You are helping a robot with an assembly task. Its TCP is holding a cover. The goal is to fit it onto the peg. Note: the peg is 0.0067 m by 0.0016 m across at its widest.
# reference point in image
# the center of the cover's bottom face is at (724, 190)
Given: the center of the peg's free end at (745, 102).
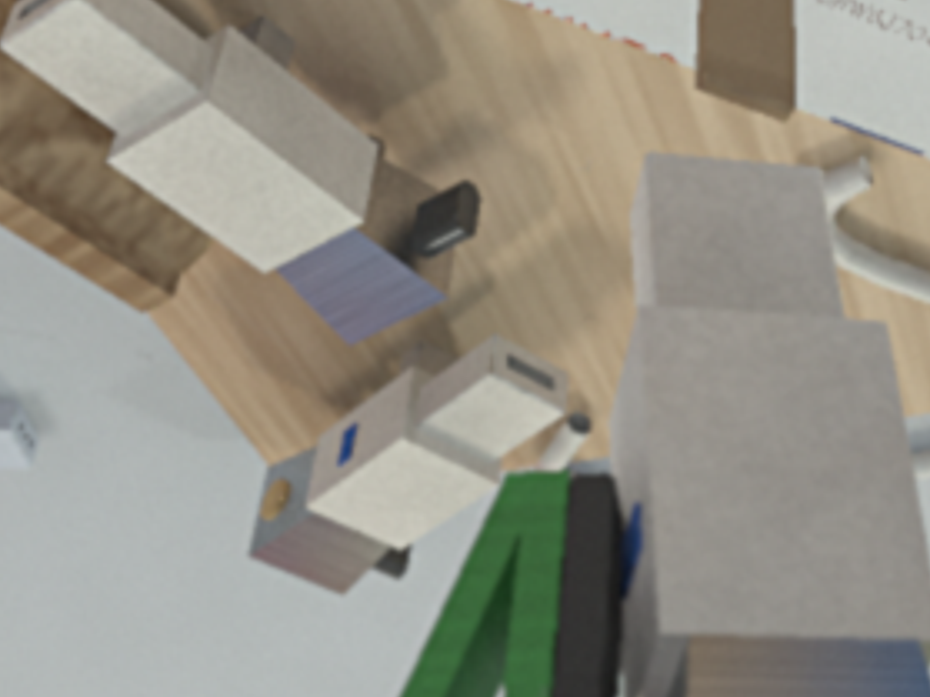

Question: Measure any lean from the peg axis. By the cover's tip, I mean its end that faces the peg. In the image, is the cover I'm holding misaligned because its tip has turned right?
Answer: No
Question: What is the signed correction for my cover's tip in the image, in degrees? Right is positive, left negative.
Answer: 5.6°
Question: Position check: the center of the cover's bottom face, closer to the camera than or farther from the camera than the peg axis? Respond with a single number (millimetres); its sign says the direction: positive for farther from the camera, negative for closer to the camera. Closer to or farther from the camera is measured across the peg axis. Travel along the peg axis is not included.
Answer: 1.2
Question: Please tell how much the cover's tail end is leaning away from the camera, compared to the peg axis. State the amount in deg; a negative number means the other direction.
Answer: -1.4
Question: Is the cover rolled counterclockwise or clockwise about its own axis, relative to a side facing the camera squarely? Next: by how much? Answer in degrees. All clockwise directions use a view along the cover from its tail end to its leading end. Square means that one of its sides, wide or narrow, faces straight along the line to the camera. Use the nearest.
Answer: 16.0 degrees clockwise
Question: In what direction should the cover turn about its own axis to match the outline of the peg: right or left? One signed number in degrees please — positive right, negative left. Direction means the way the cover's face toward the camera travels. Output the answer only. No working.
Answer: 15.1
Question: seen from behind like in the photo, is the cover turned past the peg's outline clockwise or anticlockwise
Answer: anticlockwise
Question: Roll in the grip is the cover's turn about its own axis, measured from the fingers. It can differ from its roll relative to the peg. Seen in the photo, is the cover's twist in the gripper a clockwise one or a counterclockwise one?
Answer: It's a clockwise twist.
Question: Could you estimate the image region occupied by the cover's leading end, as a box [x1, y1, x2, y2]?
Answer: [628, 147, 822, 230]
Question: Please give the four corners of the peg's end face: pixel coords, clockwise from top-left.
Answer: (708, 83), (788, 114), (782, 121), (702, 91)
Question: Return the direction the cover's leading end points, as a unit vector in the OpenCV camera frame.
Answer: [-0.10, -0.75, 0.66]
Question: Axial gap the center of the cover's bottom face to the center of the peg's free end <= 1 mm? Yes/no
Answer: no
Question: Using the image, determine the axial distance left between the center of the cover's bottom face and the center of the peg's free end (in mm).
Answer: 6.7
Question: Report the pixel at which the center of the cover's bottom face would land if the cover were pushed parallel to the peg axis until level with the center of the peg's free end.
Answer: (726, 115)
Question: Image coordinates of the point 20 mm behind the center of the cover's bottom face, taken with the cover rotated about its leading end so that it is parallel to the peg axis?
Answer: (718, 452)
